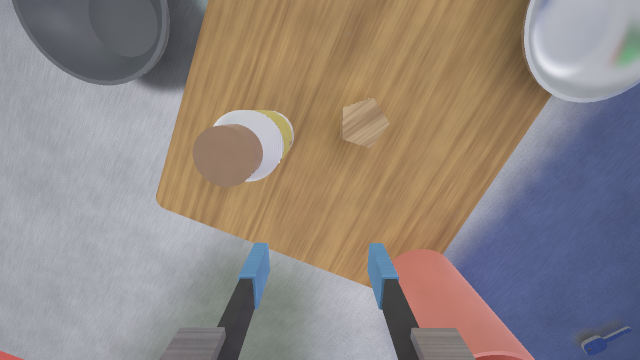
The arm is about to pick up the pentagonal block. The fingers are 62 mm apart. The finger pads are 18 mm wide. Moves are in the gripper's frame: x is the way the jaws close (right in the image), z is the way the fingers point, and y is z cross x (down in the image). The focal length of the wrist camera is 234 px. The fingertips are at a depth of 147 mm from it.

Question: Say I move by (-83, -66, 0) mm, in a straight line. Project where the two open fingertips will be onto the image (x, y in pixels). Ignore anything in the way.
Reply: (110, 152) and (224, 152)

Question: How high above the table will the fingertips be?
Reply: 81 mm

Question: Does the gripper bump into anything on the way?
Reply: Yes.

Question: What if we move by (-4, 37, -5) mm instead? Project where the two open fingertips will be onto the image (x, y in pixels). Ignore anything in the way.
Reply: (265, 311) and (360, 311)

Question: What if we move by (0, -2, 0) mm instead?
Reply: (269, 254) and (368, 255)
